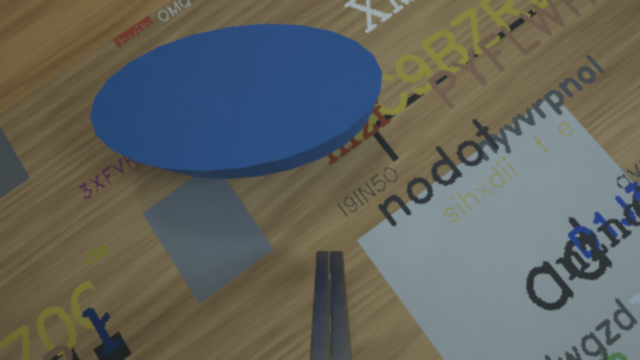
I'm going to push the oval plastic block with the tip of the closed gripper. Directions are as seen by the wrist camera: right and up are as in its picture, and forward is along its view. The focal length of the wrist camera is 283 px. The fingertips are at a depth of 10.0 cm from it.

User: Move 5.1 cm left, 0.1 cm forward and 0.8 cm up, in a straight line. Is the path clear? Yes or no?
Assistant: Yes
